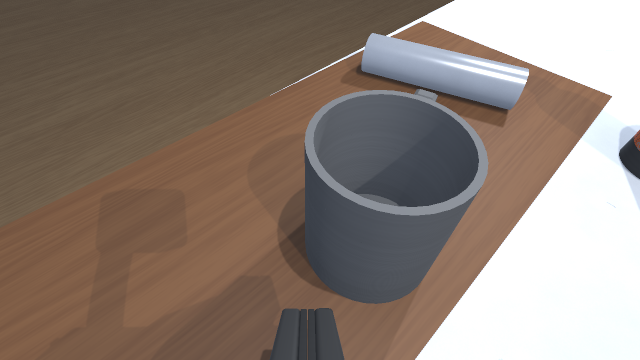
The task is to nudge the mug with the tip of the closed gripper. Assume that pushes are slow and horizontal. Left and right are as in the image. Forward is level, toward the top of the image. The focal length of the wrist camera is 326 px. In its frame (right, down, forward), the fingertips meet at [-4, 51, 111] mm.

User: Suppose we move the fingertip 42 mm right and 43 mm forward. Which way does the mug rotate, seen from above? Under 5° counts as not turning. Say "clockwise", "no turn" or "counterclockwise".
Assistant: counterclockwise
